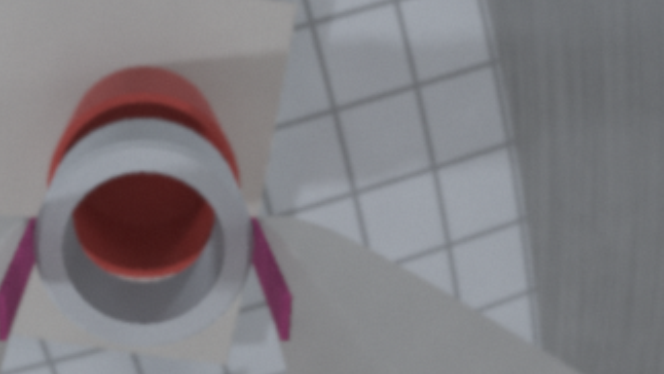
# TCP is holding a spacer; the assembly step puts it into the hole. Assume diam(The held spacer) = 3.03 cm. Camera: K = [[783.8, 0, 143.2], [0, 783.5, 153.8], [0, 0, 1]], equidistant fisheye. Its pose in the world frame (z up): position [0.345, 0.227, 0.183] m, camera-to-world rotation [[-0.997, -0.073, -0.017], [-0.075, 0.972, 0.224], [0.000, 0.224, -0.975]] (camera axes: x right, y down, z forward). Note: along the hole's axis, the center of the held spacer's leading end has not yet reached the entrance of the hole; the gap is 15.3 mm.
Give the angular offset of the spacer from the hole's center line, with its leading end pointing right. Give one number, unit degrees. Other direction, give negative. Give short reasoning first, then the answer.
Leading end at (143, 214)
10 mm back along its center line: (143, 235)
If it were straight, that would be at (143, 235)
The difference has a component of 0.0 px left
At about 7.0 px/mm, that's 0.0 / 7.0 = 0.0 mm
Its back end leans asin(0.0 / 10) = 0° that way
=> 0
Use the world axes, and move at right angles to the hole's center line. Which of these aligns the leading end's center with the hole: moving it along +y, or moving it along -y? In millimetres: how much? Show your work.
Move right ≈ 0.0 mm, along [-1.00, -0.08, 0.00]
Move farther from the camera ≈ 0.0 mm, along [-0.08, 1.00, 0.00]
y: 0.0 × -0.08 + 0.0 × 1.0 = 0.0 mm
=> 0.0 mm
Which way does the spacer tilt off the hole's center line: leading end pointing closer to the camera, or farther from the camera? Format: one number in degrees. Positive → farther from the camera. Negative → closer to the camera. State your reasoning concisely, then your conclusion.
If it were straight, the spacer would be seen about 17° from end-on
It's seen about 17° from end-on
Its back end leans 17 - 17 = 0°
=> 0
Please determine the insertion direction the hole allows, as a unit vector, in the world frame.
[0.00, 0.00, -1.00]
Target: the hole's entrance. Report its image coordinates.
(143, 188)
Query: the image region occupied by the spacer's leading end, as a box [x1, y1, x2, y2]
[46, 119, 240, 304]
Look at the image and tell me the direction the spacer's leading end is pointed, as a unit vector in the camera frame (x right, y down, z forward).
[0.00, -0.22, 0.97]
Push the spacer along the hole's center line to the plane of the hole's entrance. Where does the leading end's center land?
(143, 188)
